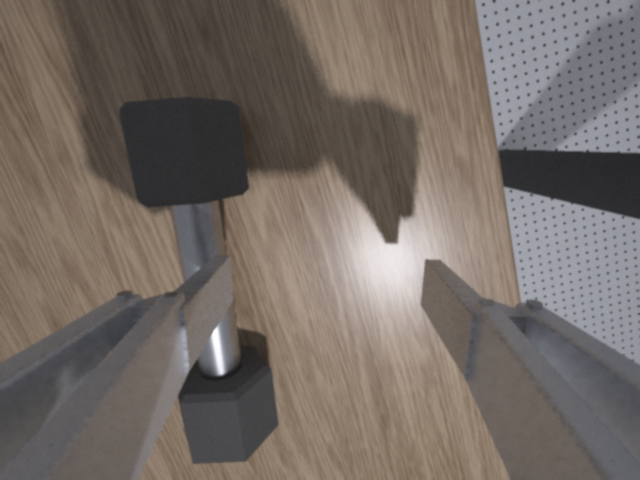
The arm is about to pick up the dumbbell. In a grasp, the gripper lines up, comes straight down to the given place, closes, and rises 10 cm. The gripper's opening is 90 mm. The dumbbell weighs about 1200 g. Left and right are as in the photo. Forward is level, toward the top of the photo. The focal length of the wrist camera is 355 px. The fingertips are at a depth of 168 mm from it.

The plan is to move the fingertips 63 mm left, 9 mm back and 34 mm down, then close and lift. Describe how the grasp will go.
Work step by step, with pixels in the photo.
Open fingertips: (138, 270) and (294, 274)
Their height above the table: 15 mm
Way in: clear.
The fingers overlap it by 22 mm from their tips.
Width at the pads: 25 mm
Once gripped, the pads press on it head-on.
Weight: about 1200 g
Center of mass: (208, 288), 6 mm horizontally from the middle of where it's gripped
The pads can hold that.
Answer: It's held firmly, and lifts cleanly.
